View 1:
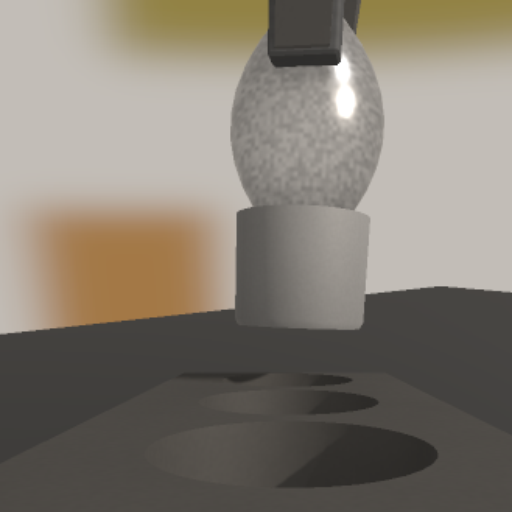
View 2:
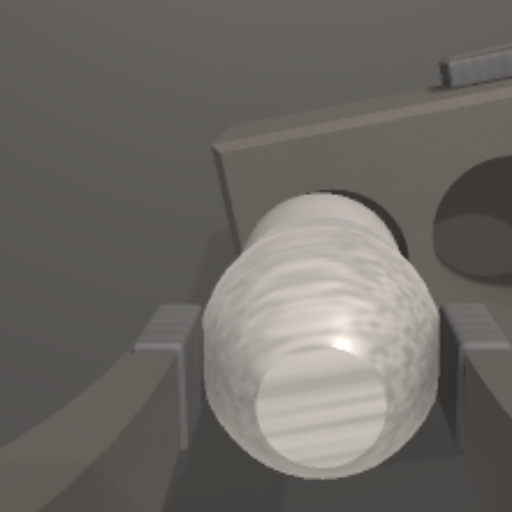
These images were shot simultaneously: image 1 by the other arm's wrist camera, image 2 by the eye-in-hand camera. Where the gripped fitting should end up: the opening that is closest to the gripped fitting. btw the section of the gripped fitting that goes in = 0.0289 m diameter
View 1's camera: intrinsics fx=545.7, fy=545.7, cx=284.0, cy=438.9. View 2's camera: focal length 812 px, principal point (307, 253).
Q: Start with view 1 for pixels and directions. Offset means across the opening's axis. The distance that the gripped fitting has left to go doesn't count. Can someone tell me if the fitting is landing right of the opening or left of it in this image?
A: It's landing right of it.
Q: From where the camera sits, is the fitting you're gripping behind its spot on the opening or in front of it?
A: Behind
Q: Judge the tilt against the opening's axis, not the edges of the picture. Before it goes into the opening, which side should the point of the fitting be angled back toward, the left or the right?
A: It should be angled back toward the right.
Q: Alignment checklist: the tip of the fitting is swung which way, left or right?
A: left
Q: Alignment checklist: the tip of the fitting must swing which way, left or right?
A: right
